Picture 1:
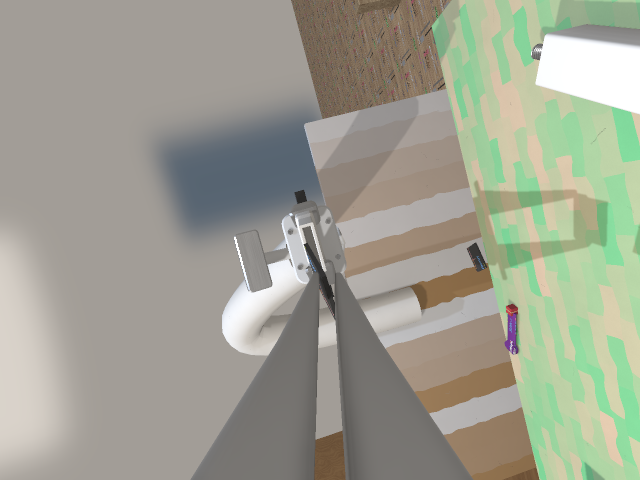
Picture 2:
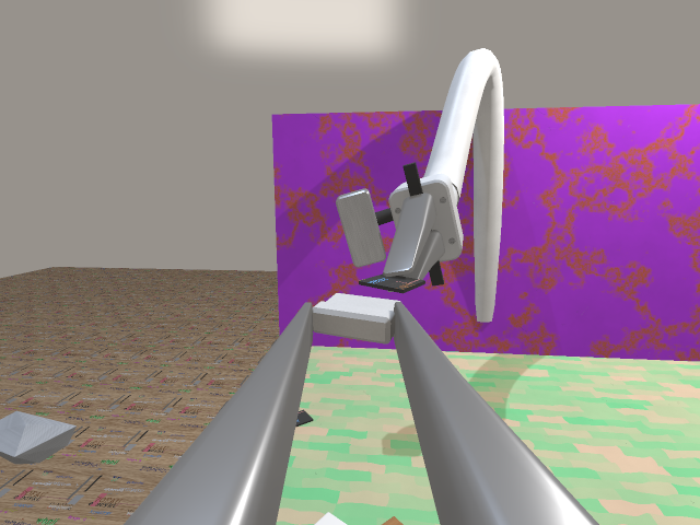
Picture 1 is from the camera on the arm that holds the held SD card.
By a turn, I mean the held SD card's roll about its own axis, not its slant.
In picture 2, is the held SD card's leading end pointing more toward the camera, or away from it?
toward
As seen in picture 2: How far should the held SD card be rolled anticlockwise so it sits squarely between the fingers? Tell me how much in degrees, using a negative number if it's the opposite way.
15
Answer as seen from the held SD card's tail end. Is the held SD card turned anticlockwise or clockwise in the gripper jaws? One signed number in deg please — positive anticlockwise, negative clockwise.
15
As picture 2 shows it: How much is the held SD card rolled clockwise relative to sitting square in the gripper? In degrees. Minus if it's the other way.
15
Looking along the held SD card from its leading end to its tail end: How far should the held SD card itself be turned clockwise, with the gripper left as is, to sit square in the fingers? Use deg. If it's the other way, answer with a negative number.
-15
